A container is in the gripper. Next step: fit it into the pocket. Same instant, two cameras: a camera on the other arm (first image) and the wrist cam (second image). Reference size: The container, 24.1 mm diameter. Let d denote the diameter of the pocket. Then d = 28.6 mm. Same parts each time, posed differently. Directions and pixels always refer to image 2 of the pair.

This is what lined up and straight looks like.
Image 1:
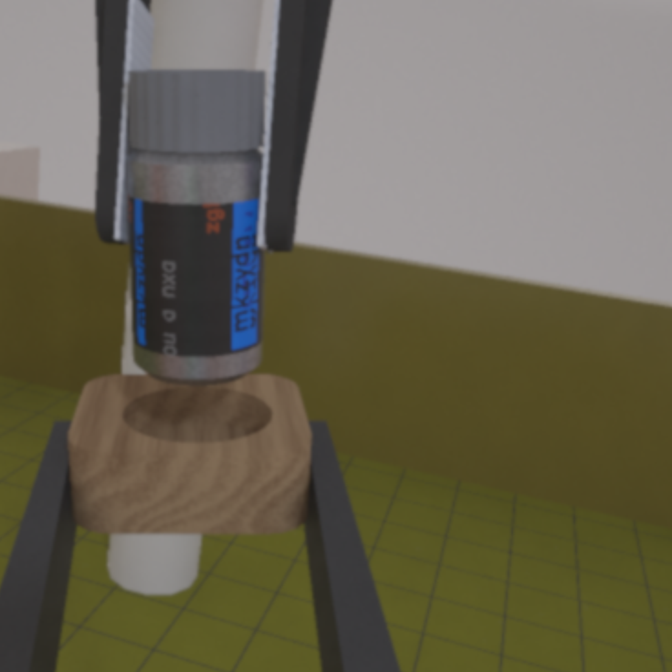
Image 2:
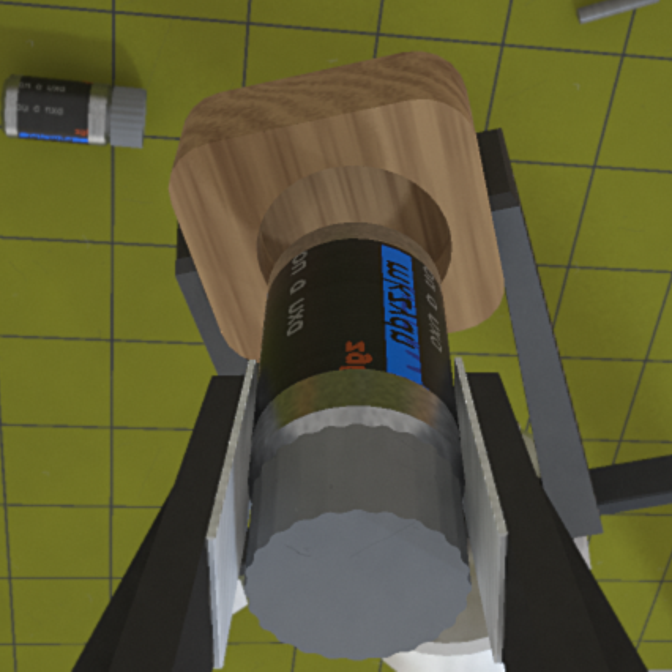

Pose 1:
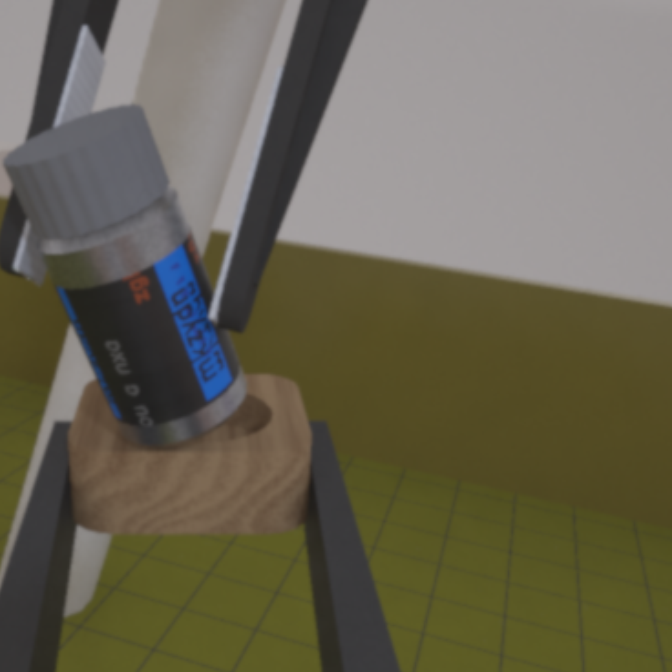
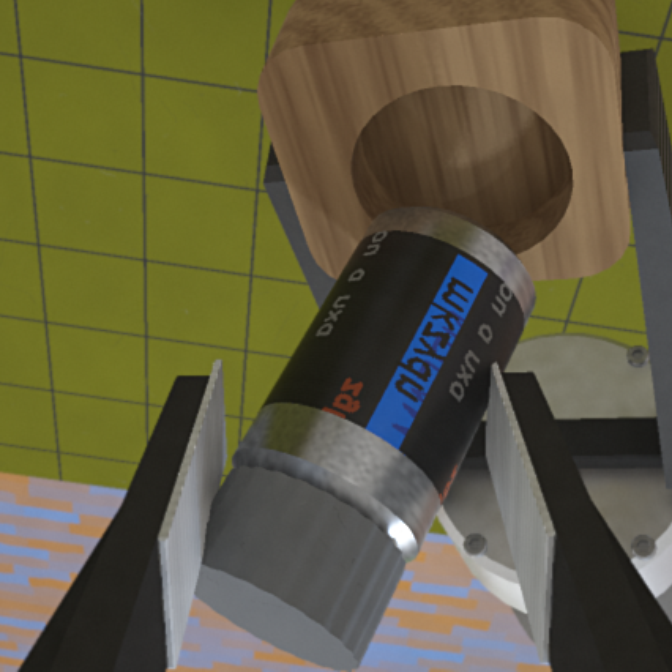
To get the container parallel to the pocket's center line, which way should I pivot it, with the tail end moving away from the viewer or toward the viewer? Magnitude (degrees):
toward, 14 degrees
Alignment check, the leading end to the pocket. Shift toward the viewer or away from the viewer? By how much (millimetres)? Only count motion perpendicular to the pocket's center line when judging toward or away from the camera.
toward, 10.0 mm
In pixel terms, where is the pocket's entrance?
(460, 180)
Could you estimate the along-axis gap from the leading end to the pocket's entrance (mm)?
4.0 mm

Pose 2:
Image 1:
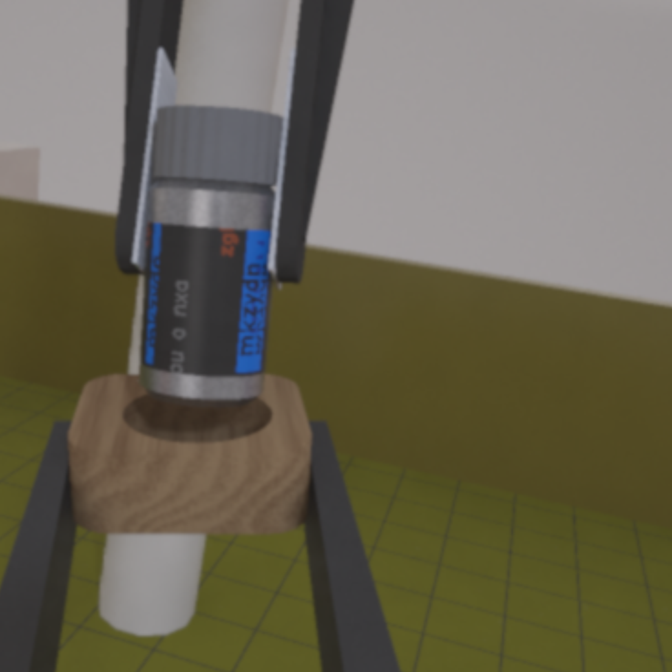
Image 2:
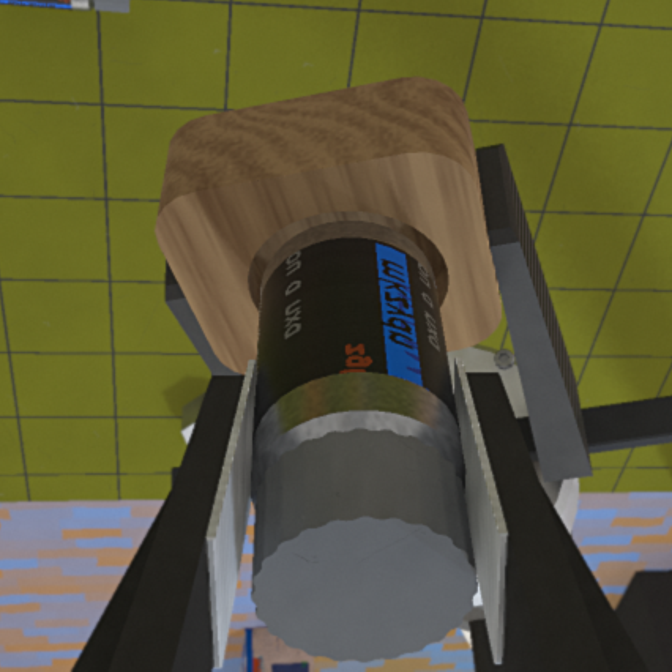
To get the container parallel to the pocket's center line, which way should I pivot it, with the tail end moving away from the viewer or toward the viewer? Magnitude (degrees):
away, 10 degrees
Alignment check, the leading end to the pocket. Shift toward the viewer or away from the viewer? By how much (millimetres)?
away, 2.6 mm
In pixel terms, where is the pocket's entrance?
(348, 284)
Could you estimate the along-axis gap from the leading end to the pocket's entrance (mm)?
2.4 mm

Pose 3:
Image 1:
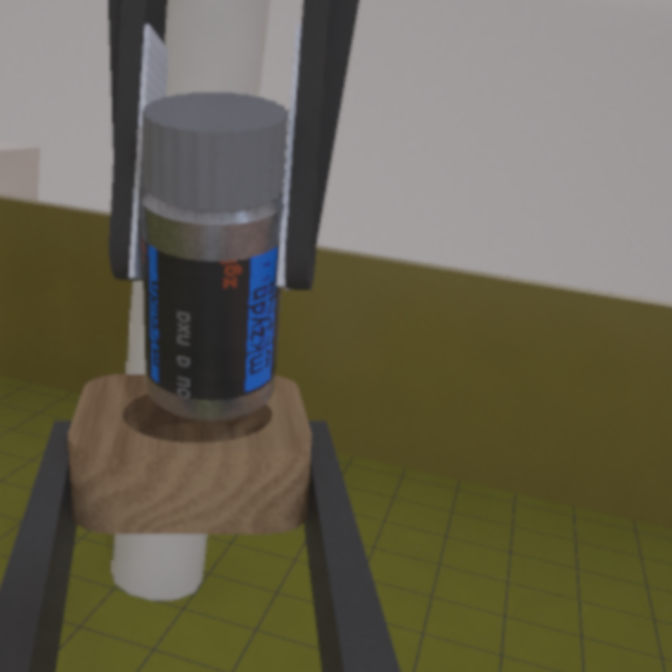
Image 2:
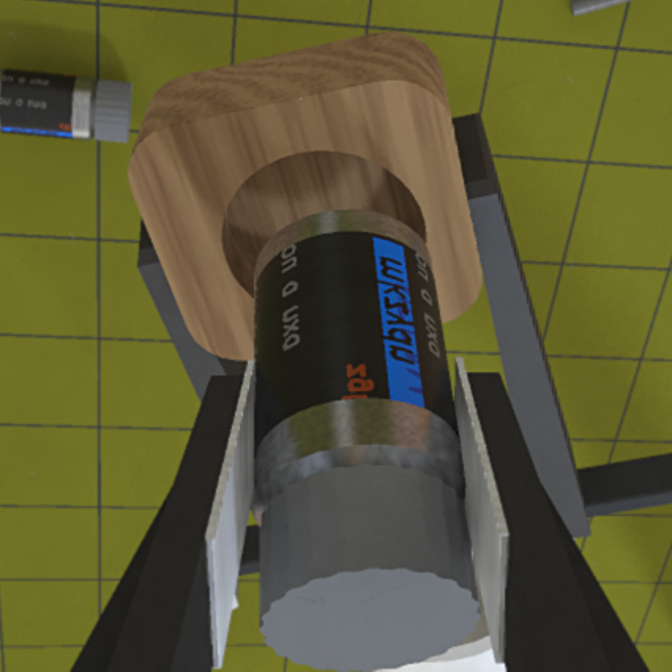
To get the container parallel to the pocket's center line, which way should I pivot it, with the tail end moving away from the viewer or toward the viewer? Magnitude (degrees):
toward, 11 degrees
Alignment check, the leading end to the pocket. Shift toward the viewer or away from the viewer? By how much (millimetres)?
toward, 0.7 mm
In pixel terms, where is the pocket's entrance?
(324, 241)
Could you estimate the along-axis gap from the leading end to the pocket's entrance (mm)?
4.7 mm

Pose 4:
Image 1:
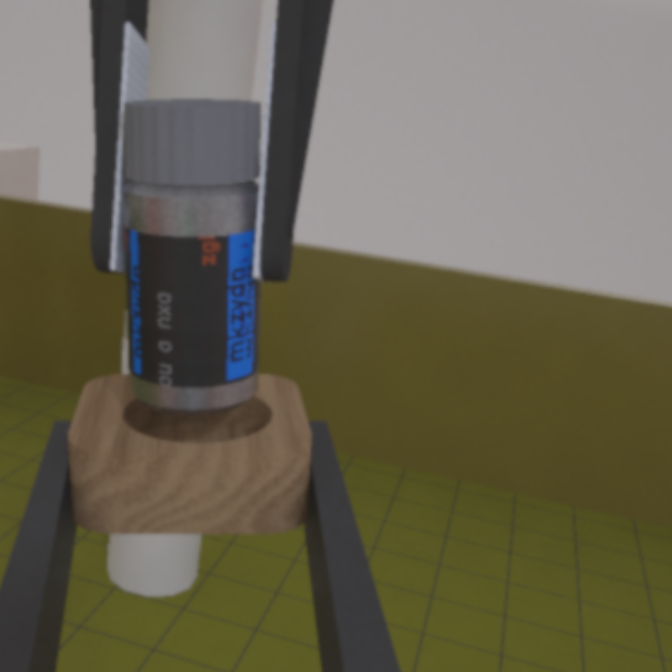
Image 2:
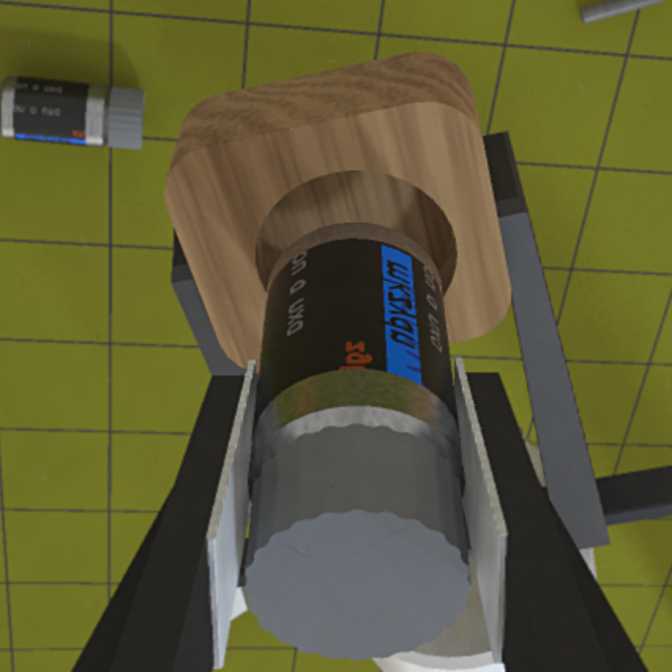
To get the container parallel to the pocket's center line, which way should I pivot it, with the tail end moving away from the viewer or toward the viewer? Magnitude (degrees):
0 degrees
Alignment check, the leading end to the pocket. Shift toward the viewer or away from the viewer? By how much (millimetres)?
toward, 2.0 mm
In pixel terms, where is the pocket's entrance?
(356, 258)
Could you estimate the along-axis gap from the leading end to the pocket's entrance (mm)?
4.2 mm

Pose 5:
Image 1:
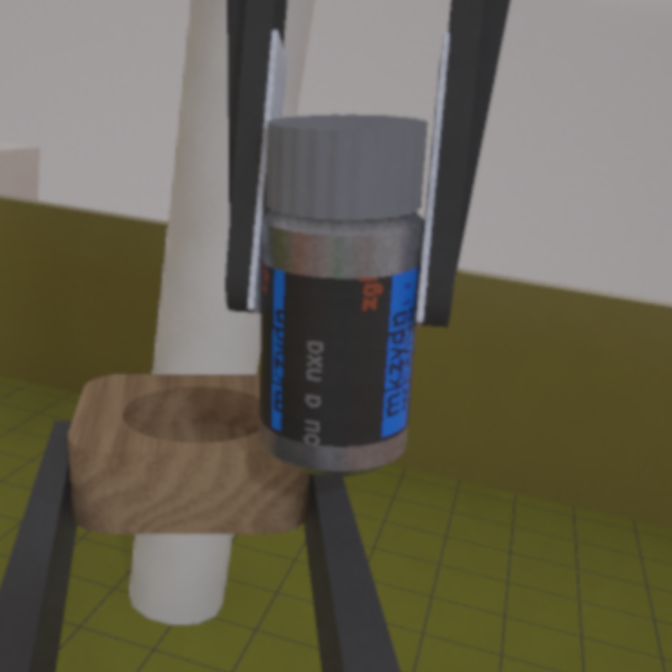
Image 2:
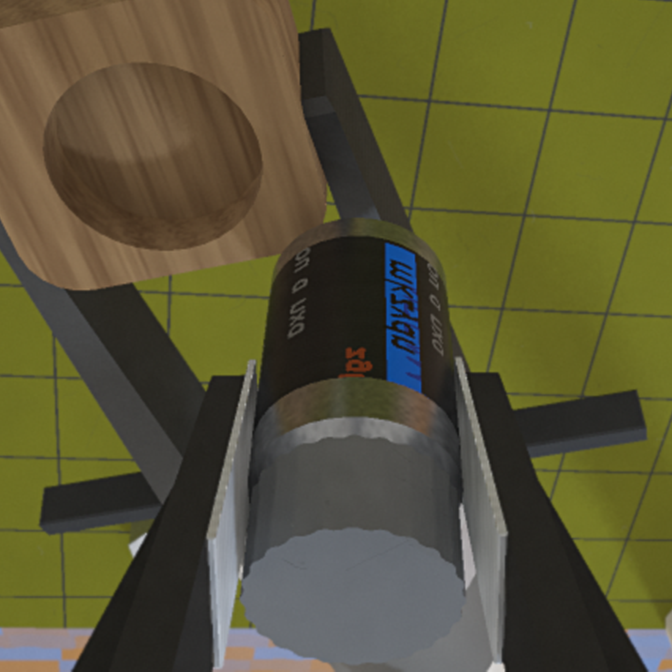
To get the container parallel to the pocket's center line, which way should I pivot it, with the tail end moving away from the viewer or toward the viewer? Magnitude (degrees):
toward, 1 degree
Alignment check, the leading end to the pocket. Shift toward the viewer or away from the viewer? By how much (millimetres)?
toward, 12.6 mm
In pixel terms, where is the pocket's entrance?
(153, 162)
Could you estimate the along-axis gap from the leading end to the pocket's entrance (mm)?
2.8 mm
